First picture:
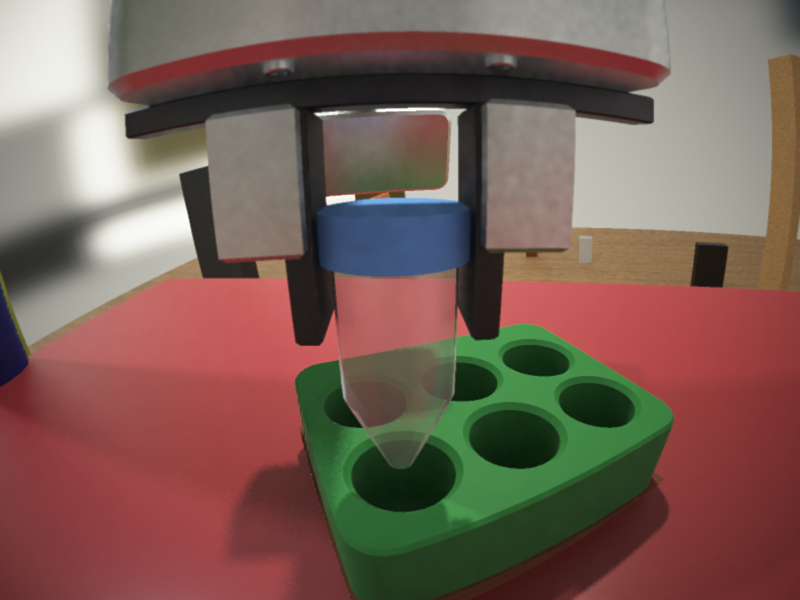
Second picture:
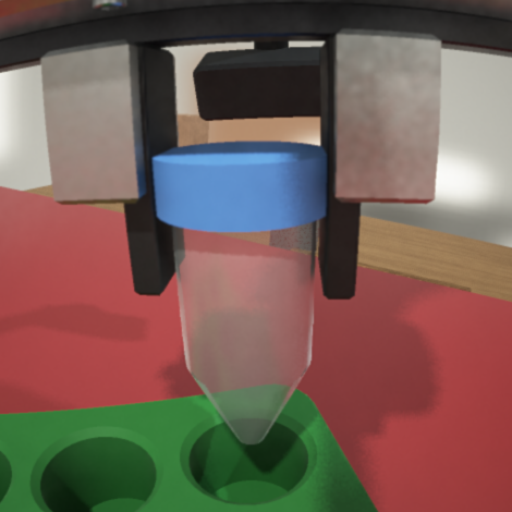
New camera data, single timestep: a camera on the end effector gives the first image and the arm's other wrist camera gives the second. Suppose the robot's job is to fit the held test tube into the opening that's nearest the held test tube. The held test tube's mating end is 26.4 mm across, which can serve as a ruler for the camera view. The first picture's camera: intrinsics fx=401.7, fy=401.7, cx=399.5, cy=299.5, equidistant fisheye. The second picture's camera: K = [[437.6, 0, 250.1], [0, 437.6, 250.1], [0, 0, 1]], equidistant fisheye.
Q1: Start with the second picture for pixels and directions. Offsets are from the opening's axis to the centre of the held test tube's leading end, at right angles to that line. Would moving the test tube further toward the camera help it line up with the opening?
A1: Yes
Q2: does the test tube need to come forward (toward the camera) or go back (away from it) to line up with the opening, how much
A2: forward, 1.5 mm
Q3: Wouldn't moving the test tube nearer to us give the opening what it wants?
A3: Yes
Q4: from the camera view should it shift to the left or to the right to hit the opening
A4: to the left
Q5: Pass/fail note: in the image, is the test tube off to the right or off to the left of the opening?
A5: Off to the right
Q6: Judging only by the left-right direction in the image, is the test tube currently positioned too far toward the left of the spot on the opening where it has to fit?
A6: No
